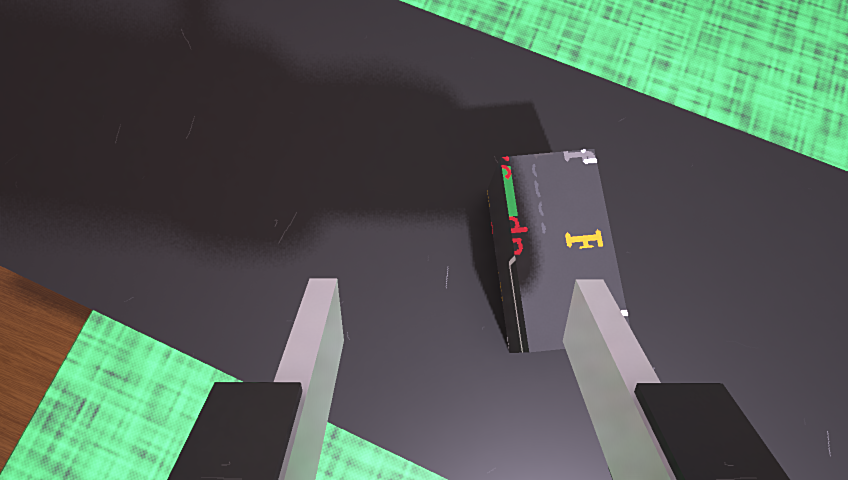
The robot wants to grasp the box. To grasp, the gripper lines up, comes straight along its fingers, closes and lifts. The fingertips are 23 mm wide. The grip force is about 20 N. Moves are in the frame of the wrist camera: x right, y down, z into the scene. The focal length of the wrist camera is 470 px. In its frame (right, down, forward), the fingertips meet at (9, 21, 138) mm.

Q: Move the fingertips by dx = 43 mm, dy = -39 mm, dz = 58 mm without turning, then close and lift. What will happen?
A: It's held firmly, and lifts cleanly.
